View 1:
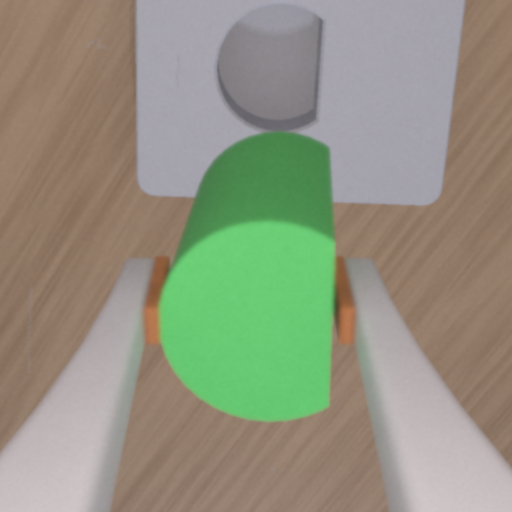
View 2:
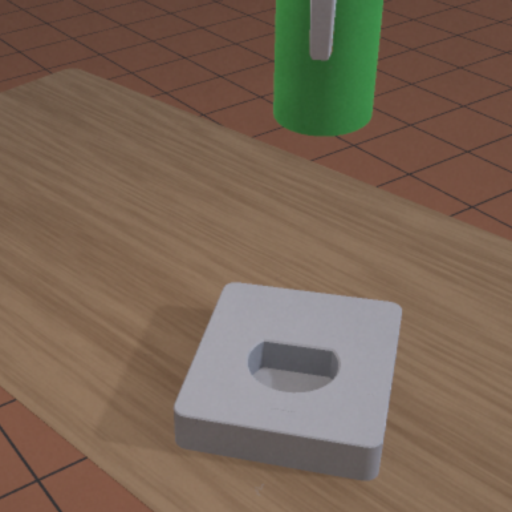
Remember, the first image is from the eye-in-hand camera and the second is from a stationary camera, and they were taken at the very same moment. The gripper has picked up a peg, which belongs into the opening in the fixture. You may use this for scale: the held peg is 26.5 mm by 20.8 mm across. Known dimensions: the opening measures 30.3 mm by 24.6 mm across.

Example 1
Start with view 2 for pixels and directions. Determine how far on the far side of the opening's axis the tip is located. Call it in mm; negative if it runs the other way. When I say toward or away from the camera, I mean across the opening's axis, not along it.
-3.7

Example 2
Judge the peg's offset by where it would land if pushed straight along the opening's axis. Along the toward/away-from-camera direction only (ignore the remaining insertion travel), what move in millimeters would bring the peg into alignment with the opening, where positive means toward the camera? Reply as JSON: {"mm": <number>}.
{"mm": -3.7}

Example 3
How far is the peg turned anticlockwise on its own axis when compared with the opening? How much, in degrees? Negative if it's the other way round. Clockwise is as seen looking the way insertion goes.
2.2

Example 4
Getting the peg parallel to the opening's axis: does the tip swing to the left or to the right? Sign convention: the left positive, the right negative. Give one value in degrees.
0.1

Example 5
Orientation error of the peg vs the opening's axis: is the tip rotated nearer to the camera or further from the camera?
further

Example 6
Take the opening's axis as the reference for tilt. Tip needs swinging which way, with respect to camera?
Toward the camera.
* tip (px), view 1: (279, 214)
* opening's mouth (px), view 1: (280, 69)
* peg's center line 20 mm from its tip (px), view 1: (274, 262)
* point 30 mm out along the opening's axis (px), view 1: (285, 97)
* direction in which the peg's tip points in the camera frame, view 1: [0.06, -0.41, 0.91]
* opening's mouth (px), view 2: (292, 361)
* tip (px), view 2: (322, 112)
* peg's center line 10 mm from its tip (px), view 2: (324, 78)
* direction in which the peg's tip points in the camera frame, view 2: [0.06, 0.76, 0.64]
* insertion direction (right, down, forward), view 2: [0.05, 0.80, 0.59]
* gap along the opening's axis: 90.8 mm
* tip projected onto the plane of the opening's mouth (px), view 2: (306, 369)
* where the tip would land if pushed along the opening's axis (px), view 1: (266, 90)

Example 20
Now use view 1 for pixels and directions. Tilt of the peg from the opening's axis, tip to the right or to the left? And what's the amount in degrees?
3.6° right

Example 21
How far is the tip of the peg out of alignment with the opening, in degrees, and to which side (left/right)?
3.6 degrees, right
